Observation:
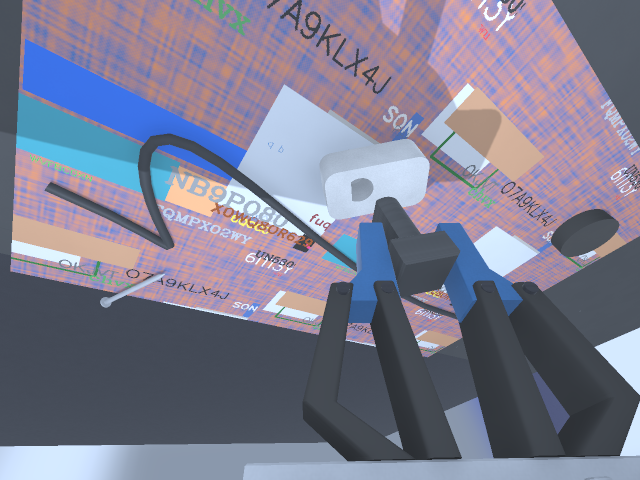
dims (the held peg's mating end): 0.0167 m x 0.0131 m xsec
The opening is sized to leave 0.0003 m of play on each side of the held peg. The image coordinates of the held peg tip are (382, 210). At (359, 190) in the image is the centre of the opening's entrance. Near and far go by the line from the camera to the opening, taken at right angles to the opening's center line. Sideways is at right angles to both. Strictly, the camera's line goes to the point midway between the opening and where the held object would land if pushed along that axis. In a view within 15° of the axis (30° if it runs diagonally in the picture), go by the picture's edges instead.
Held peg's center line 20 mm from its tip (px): (400, 238)
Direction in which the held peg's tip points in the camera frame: [-0.25, -0.69, 0.68]
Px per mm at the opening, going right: 1.7
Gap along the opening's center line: 38.1 mm
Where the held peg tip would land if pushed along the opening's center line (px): (363, 169)
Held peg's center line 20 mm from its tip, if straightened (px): (396, 239)
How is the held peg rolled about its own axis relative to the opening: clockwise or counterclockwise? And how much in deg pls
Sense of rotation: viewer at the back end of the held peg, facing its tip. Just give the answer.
9° clockwise
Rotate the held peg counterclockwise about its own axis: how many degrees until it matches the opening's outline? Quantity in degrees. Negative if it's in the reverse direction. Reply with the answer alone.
+9
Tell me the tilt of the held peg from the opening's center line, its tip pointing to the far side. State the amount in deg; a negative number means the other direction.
-3
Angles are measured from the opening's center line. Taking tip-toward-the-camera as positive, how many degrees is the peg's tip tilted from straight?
3 degrees
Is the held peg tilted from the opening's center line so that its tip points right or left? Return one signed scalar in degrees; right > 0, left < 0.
-5
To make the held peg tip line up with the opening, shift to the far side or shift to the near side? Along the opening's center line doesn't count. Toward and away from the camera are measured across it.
Far side
